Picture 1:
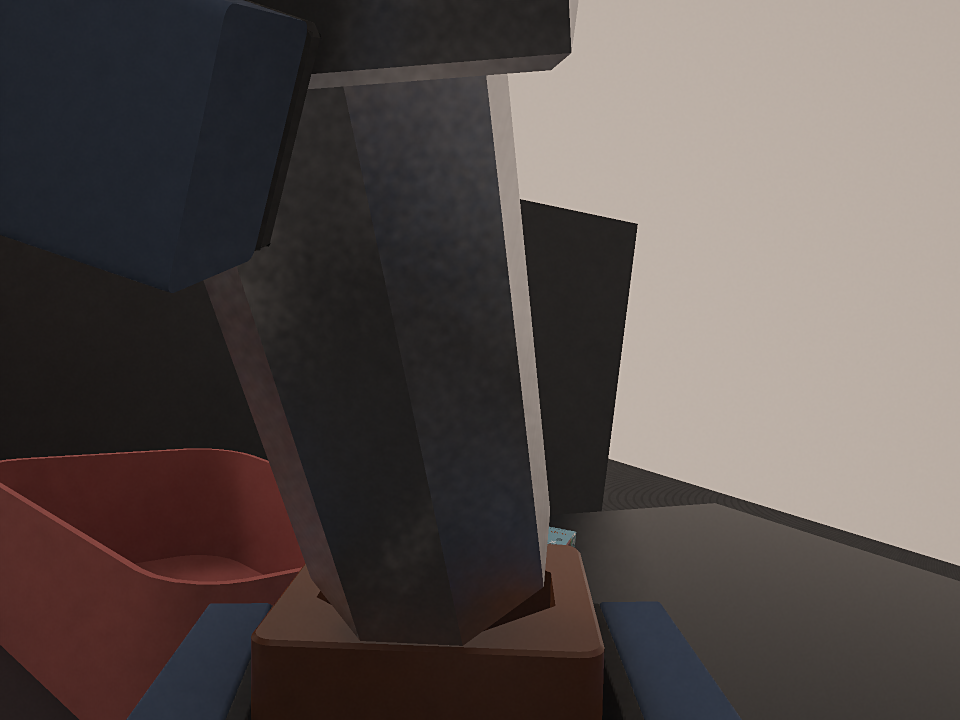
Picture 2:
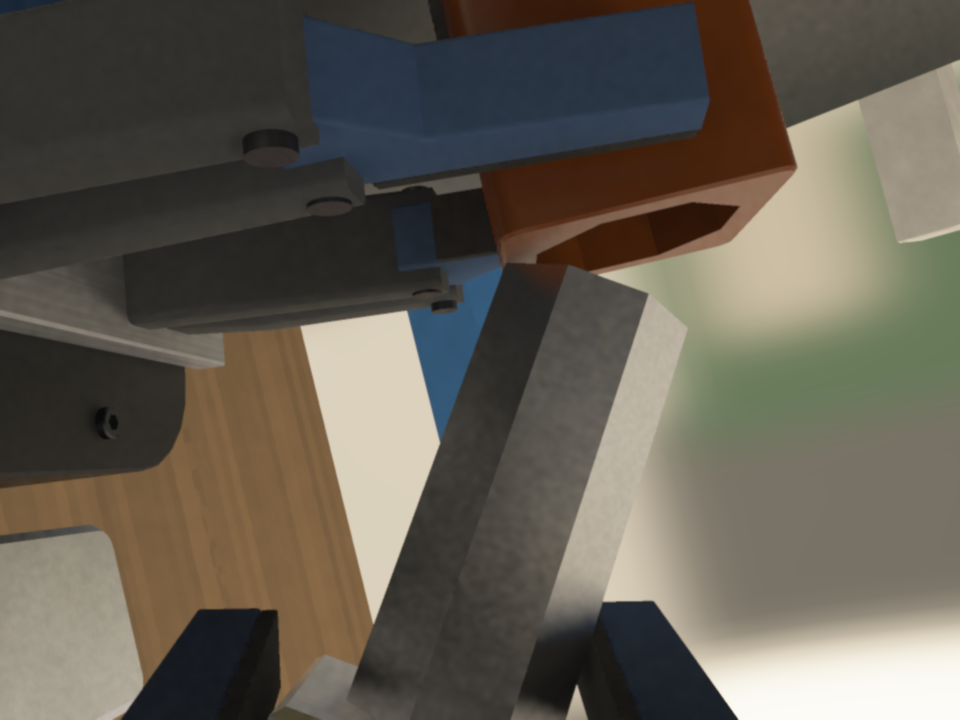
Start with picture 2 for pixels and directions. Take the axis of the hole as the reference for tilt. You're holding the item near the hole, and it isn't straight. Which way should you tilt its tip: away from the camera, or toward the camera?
toward
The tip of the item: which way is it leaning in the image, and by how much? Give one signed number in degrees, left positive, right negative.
-30°
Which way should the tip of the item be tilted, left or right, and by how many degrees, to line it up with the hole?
Left, 30 degrees
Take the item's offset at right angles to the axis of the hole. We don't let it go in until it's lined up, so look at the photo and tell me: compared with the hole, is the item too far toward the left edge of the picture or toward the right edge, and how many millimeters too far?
Toward the left edge, 7 mm
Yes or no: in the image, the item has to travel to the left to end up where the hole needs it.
No
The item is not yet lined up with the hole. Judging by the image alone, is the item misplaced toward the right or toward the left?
Toward the left
